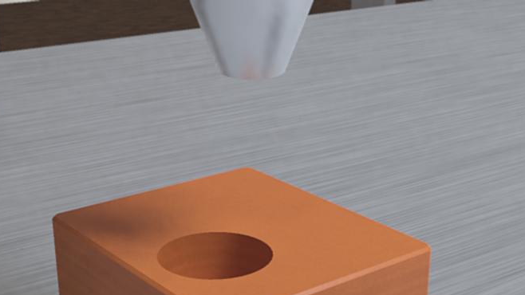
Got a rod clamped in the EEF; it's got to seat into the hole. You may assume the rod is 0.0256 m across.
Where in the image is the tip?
(251, 68)

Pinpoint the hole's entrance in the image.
(215, 254)

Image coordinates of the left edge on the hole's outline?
(157, 255)

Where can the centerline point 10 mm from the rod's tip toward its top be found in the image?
(251, 22)

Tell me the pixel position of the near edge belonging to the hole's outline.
(214, 279)

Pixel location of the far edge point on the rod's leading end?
(250, 57)

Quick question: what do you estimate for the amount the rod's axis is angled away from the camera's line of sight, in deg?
71

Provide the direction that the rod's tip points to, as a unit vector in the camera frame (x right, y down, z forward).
[-0.02, 0.88, 0.48]

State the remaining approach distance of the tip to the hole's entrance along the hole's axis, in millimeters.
43 mm

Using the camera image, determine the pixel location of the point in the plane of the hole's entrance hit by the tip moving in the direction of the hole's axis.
(252, 252)

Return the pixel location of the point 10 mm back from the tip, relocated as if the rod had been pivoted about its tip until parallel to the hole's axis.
(251, 21)

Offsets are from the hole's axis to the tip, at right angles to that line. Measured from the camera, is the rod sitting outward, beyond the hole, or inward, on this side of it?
Outward

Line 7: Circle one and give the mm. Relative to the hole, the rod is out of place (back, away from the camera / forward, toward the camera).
Back, away from the camera, 1 mm

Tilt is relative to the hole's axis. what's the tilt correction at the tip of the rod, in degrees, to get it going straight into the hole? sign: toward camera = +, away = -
+6°

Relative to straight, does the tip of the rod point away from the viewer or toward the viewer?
away

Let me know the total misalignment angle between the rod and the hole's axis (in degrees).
6
